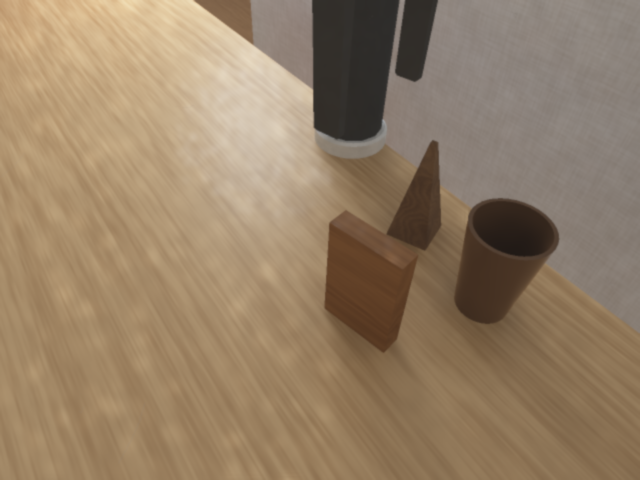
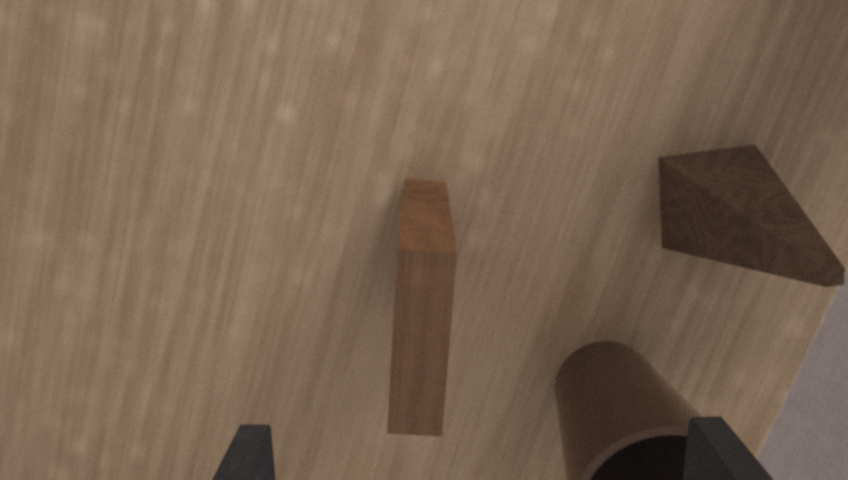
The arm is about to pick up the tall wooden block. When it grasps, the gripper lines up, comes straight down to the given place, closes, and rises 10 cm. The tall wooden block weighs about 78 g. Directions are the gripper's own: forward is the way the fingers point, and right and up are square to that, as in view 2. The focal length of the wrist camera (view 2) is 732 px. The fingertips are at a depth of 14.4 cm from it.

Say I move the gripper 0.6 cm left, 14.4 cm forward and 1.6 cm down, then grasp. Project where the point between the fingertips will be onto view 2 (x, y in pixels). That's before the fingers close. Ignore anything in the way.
[435, 280]

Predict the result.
It's held firmly, and lifts cleanly.

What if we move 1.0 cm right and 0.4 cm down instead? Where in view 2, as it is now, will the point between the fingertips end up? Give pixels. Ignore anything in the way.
[528, 471]

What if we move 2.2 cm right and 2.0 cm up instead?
[596, 362]

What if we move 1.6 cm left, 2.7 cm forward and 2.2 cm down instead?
[404, 469]

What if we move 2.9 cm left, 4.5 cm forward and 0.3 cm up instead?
[354, 345]

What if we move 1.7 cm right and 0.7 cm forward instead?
[558, 434]
